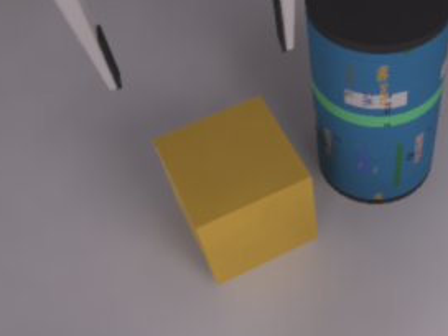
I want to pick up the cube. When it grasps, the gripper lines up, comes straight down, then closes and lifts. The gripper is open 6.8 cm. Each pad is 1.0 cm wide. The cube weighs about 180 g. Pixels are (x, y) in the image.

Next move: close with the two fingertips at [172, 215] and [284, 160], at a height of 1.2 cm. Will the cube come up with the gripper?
Yes.
